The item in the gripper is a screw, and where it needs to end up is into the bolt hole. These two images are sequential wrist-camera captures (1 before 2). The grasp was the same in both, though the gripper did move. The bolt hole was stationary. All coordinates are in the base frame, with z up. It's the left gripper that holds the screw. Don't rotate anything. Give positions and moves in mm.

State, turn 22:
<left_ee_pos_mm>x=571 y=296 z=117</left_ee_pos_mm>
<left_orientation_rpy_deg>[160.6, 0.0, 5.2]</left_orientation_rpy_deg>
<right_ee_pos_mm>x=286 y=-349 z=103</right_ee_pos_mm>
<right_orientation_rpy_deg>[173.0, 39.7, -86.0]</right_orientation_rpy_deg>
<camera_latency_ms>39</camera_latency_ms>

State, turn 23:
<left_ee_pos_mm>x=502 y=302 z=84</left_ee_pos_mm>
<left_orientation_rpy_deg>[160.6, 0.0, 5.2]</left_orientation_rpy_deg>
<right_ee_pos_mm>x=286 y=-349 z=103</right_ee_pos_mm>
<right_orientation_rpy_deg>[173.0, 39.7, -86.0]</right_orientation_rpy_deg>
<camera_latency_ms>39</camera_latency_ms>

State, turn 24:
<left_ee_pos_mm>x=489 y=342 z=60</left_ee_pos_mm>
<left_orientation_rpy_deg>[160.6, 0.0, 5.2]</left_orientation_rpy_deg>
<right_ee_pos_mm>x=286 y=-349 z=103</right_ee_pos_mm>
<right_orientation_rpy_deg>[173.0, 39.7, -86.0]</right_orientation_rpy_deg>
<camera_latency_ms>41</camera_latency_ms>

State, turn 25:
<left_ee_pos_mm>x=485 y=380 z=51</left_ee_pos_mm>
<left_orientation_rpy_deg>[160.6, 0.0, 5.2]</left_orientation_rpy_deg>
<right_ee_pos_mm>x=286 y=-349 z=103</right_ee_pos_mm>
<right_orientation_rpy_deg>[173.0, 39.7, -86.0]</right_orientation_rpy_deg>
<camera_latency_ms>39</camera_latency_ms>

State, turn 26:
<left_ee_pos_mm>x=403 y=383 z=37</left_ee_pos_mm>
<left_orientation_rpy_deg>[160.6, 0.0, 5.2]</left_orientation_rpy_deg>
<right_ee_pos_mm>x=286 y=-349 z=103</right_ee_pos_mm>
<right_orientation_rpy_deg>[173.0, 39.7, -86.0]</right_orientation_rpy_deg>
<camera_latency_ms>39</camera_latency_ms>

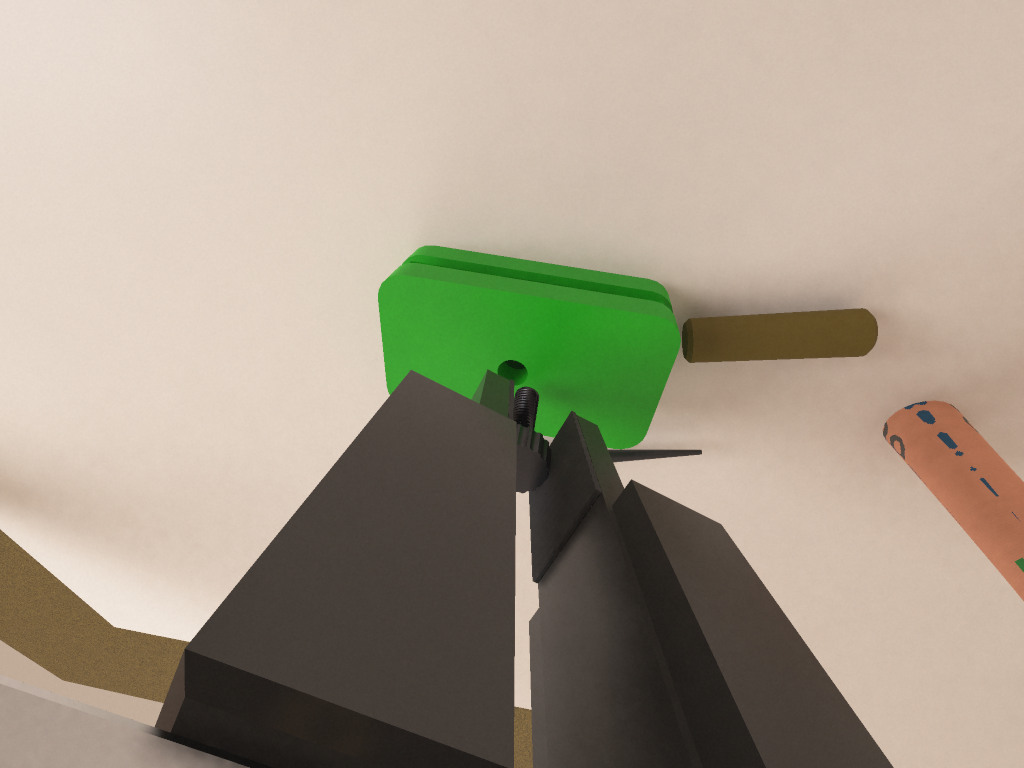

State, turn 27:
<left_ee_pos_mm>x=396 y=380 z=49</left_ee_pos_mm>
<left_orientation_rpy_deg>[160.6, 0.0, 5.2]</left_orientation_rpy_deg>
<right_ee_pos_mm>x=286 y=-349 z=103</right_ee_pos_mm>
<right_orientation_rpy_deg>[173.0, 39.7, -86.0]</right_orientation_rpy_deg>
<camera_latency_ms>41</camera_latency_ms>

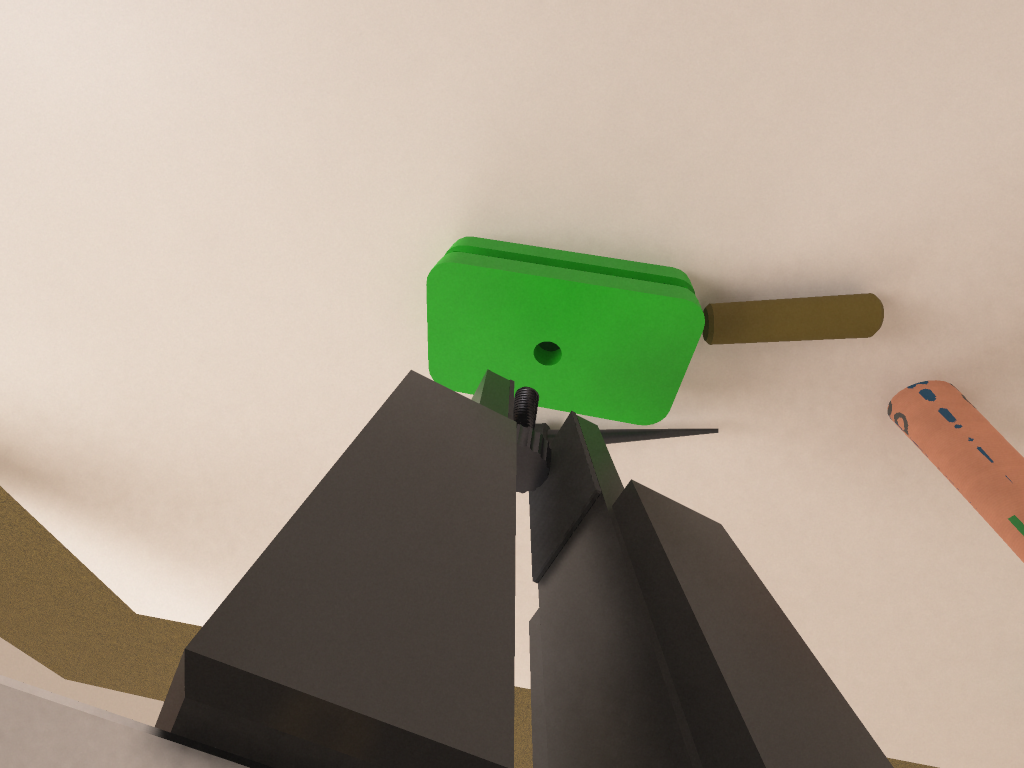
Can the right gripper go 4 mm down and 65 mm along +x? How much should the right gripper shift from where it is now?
x=65 y=0 z=-4
